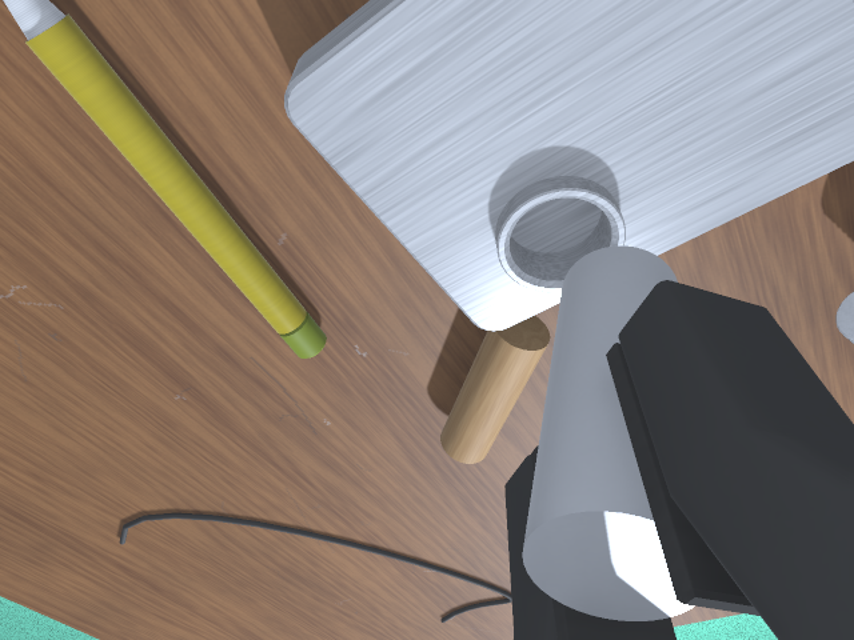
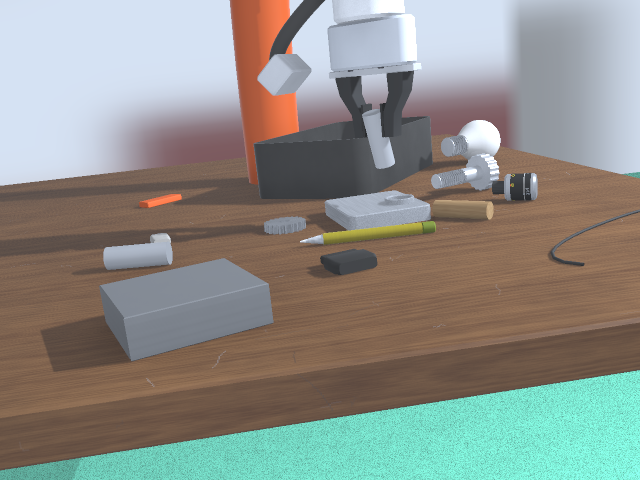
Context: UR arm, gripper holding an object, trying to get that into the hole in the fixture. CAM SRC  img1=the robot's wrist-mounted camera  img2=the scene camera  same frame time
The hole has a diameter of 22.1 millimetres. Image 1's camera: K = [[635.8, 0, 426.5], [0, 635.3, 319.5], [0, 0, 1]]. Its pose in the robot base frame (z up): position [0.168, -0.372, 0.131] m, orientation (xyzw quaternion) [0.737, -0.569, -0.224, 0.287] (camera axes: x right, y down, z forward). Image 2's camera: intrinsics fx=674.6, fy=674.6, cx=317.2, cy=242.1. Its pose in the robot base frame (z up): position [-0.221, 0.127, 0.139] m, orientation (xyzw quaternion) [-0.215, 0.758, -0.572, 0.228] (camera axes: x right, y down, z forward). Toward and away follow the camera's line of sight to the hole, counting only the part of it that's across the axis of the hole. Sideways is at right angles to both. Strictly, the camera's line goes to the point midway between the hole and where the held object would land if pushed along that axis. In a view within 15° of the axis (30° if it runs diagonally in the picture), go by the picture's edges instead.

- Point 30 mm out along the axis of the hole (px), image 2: (396, 165)
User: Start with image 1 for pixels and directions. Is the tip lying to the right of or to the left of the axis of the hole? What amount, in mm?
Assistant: 8 mm right
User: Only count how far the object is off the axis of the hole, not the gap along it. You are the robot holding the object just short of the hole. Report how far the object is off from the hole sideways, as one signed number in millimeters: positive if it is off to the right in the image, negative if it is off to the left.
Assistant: +8 mm
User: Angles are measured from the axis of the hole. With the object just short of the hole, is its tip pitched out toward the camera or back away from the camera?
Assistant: Back away from the camera
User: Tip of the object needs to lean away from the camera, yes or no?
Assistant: No
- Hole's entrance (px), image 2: (399, 196)
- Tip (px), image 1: (618, 295)
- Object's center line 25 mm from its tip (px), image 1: (616, 395)
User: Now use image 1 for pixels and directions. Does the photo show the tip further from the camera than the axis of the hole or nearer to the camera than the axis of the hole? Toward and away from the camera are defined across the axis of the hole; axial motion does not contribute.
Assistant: Nearer
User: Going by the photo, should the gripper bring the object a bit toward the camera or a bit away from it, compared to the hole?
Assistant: A bit away from the camera, 10 mm.
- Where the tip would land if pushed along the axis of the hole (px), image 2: (387, 196)
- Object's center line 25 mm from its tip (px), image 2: (379, 139)
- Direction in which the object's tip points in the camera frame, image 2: [0.28, 0.87, 0.41]
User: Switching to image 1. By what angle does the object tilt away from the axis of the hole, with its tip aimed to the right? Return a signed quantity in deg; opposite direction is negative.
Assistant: 11
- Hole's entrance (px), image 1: (561, 244)
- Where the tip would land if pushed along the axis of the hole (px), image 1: (585, 196)
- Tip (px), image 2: (385, 164)
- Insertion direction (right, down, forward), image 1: [0.00, -0.68, 0.73]
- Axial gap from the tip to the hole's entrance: 31 mm
